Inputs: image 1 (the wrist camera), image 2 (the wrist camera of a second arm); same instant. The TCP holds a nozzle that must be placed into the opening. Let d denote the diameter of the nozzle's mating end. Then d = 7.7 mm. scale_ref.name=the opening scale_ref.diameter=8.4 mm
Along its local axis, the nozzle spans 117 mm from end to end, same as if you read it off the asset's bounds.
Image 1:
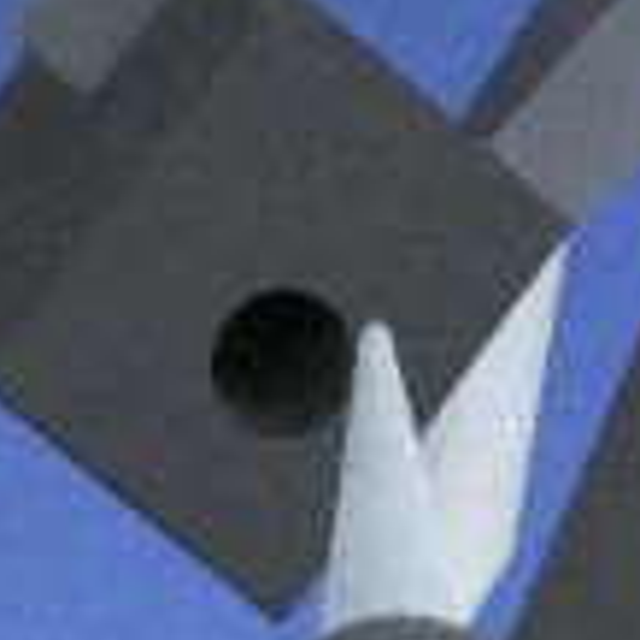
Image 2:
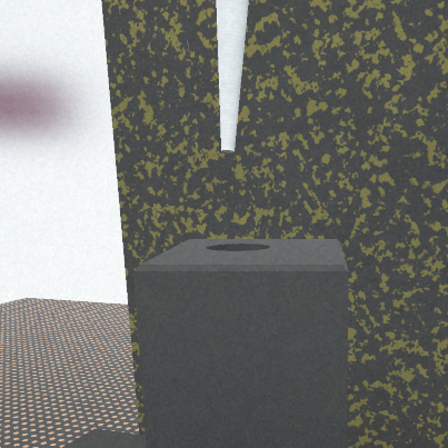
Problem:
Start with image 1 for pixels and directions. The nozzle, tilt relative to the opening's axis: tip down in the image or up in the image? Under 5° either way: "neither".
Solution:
up
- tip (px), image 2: (227, 151)
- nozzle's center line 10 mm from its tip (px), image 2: (230, 64)
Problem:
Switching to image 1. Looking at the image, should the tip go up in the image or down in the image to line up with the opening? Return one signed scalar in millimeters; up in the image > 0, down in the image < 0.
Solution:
-3.9
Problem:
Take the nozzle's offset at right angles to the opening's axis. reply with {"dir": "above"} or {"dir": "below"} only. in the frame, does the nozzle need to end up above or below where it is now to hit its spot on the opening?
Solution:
{"dir": "below"}
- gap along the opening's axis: 12.0 mm
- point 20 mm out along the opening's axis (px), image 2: (233, 85)
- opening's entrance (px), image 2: (238, 247)
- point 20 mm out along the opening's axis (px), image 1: (335, 455)
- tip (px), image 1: (375, 338)
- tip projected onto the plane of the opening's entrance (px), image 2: (231, 252)
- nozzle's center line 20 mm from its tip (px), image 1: (384, 480)
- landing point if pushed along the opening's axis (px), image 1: (341, 291)
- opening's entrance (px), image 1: (283, 364)
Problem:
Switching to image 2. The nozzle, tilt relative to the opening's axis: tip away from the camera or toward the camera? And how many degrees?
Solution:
toward, 9.6°
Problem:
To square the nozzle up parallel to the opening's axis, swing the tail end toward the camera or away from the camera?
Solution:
toward
